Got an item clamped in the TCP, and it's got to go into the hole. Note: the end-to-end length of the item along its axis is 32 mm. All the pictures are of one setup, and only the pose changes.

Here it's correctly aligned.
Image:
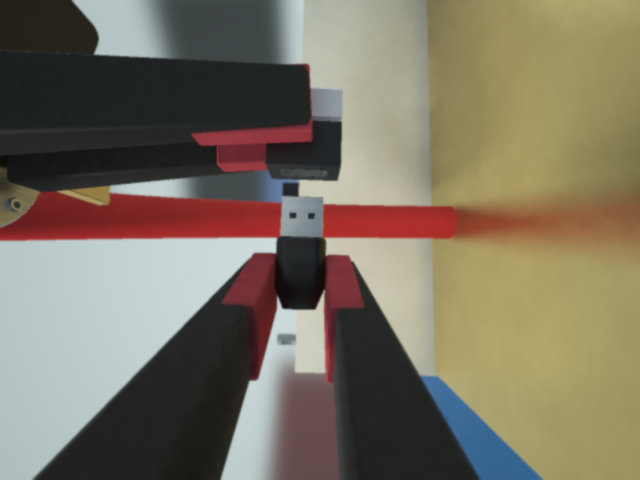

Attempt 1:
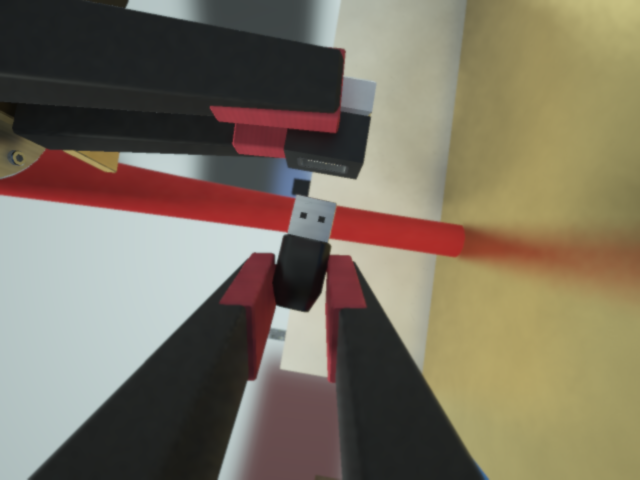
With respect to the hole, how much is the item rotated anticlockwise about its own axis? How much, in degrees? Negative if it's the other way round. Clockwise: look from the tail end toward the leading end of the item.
0
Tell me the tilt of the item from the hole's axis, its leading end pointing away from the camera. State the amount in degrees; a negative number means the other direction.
-1
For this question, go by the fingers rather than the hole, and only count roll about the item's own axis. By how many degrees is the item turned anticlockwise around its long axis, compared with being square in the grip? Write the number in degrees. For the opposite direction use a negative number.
0
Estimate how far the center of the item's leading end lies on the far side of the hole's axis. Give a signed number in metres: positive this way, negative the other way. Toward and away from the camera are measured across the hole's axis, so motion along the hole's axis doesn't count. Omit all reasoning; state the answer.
0.005
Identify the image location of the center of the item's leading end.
(316, 200)
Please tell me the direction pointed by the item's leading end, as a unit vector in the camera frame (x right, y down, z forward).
[0.22, -0.97, 0.10]

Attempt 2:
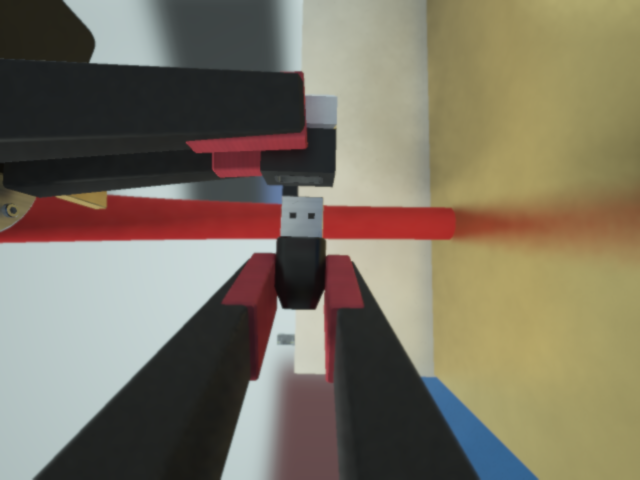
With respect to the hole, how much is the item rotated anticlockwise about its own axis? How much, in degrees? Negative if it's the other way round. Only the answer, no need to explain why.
0
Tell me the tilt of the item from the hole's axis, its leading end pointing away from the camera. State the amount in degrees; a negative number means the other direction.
0
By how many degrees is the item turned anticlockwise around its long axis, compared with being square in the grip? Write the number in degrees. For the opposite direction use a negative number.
0
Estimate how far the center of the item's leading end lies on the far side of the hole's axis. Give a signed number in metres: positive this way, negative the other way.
-0.001
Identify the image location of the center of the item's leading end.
(303, 198)
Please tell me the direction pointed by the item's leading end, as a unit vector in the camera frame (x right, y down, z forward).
[0.03, -0.99, 0.12]

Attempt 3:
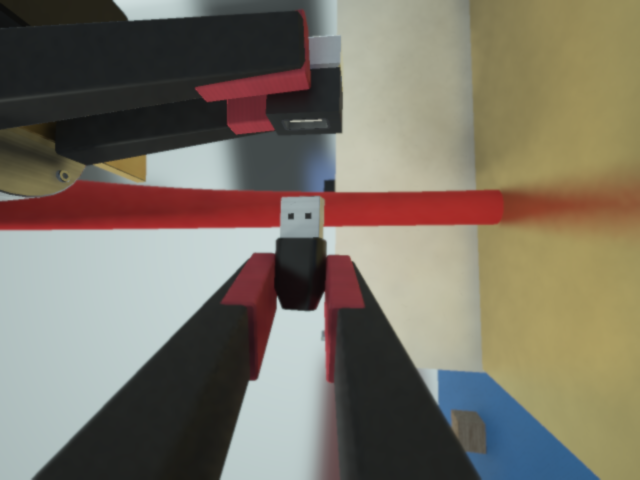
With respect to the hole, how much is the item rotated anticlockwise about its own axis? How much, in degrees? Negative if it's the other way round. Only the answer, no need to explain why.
9
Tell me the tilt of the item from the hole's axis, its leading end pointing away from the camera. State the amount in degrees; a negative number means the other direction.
-1
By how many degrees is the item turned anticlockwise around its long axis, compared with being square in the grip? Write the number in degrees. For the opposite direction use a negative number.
17
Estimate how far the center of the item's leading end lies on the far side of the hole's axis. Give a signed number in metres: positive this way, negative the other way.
0.000
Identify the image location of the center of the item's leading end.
(302, 198)
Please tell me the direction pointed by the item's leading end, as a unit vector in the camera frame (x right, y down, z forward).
[0.03, -1.00, 0.09]

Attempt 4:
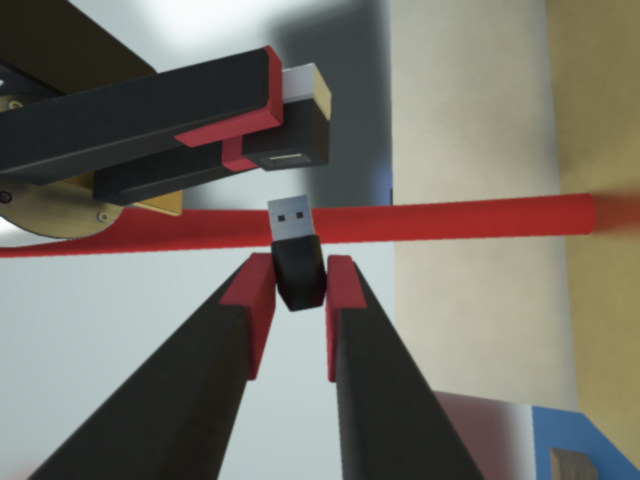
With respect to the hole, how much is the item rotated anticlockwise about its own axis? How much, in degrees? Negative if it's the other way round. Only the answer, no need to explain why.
-22
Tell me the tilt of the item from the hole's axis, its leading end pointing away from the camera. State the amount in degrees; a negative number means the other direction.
0
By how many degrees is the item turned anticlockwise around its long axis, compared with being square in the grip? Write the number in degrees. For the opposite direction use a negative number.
0
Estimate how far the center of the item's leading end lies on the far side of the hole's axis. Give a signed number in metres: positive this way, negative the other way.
0.004
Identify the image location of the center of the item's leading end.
(288, 199)
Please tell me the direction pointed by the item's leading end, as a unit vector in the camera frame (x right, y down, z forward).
[-0.18, -0.98, 0.11]

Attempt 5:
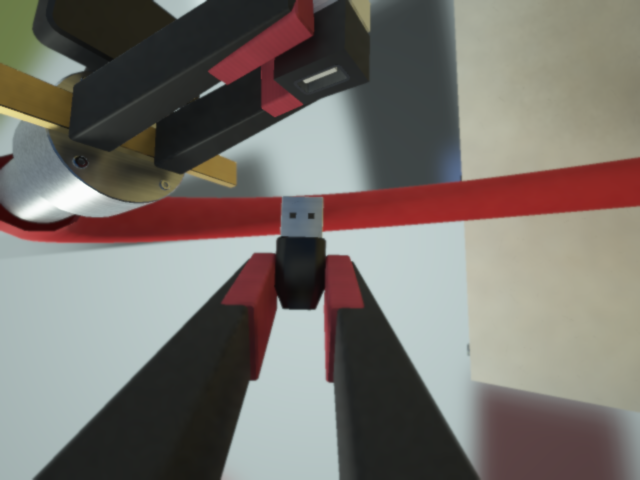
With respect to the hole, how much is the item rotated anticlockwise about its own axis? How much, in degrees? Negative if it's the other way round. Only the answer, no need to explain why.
-34
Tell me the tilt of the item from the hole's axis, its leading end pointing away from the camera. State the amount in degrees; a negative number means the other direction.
0
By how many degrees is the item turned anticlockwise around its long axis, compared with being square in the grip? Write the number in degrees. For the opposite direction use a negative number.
0
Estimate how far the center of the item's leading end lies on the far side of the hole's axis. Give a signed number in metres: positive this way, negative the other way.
0.014
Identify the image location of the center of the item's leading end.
(303, 198)
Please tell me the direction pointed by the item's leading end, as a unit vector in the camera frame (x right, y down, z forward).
[0.03, -0.99, 0.11]

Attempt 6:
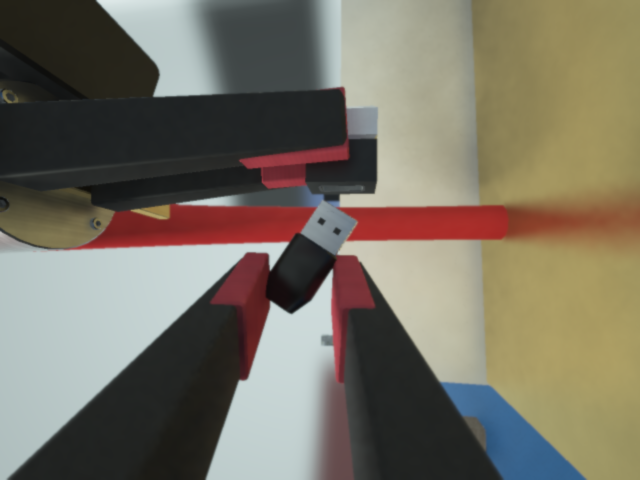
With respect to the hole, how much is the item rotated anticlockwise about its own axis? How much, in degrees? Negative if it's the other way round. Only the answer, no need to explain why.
-3
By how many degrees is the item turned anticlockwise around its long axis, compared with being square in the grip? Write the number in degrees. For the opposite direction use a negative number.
5
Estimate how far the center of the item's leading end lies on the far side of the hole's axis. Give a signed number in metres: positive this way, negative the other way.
-0.005
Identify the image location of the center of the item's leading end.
(340, 211)
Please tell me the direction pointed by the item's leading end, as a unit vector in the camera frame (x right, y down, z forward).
[0.55, -0.83, 0.09]

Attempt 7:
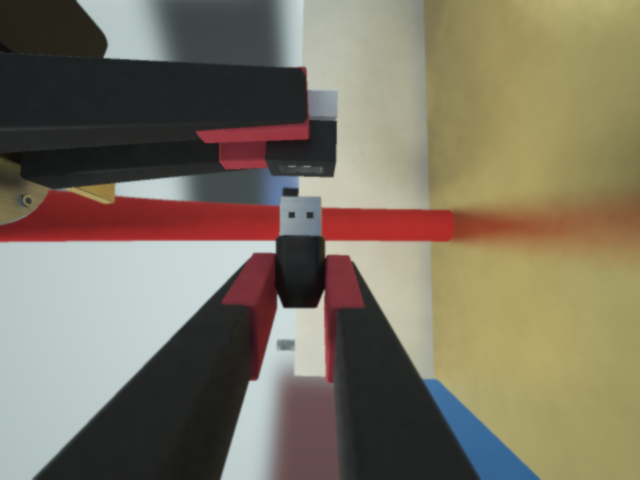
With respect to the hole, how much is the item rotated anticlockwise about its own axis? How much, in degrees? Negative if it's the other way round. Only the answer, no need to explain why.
-3
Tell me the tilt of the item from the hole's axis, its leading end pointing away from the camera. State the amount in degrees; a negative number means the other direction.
2
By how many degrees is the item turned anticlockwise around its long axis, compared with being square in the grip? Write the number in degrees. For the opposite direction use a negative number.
-3
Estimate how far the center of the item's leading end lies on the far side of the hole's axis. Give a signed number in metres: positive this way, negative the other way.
-0.004
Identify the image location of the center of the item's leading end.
(300, 198)
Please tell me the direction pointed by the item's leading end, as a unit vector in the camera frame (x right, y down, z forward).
[0.00, -0.99, 0.16]
